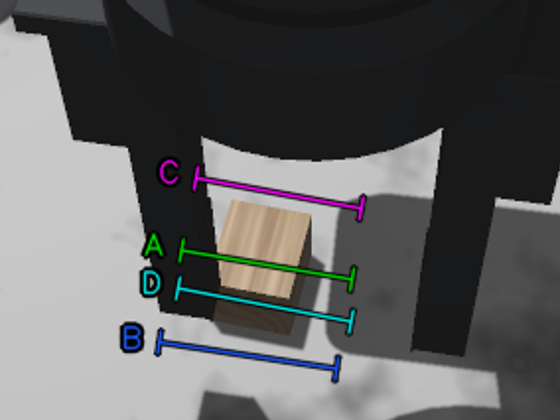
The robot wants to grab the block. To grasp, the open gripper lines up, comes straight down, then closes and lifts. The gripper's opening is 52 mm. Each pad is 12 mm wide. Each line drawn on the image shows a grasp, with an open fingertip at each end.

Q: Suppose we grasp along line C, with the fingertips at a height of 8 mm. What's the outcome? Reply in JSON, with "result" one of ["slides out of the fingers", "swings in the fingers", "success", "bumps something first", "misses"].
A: {"result": "misses"}
